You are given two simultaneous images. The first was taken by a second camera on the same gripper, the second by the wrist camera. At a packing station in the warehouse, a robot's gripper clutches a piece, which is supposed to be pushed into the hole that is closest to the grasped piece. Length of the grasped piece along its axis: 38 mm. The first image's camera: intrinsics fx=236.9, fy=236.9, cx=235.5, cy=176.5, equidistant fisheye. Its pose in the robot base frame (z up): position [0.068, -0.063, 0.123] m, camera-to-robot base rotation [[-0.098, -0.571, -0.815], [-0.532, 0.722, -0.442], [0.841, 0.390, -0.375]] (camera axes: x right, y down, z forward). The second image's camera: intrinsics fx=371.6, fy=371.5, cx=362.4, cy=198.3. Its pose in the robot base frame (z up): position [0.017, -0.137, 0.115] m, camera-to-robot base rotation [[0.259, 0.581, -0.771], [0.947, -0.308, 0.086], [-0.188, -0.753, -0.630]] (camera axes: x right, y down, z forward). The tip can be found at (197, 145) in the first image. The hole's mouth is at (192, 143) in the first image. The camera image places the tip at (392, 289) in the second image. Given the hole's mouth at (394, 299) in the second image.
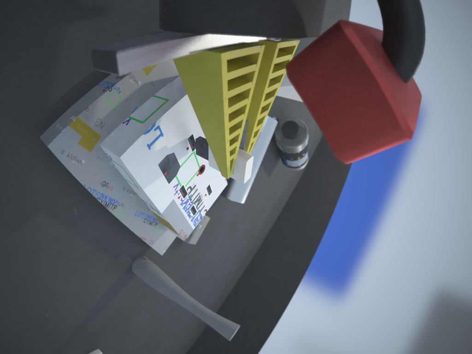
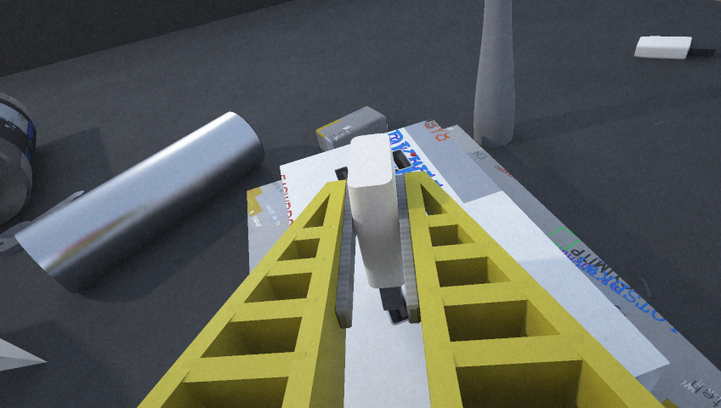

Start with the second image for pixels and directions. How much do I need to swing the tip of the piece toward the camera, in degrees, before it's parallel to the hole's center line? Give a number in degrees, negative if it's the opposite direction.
-1
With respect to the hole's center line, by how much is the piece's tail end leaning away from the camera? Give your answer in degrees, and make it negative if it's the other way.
1
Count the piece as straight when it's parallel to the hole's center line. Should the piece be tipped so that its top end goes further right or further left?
left
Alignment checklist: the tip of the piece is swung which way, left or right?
left
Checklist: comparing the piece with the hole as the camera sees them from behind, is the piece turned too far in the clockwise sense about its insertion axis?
Yes
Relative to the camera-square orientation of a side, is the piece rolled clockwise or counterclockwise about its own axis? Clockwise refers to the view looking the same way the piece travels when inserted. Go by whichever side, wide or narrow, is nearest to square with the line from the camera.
clockwise
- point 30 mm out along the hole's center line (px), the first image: (231, 159)
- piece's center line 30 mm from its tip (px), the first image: (236, 164)
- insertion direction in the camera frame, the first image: [-0.84, -0.39, 0.37]
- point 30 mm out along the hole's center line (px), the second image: (374, 212)
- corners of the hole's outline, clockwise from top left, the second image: (378, 284), (395, 278), (412, 317), (393, 324)
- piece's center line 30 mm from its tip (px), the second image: (375, 192)
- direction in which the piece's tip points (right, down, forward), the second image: [0.15, 0.77, 0.62]
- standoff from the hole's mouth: 4.4 mm
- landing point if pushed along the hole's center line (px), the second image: (394, 300)
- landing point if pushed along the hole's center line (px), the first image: (192, 143)
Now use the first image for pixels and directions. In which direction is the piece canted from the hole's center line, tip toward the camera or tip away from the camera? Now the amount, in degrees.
away, 1°
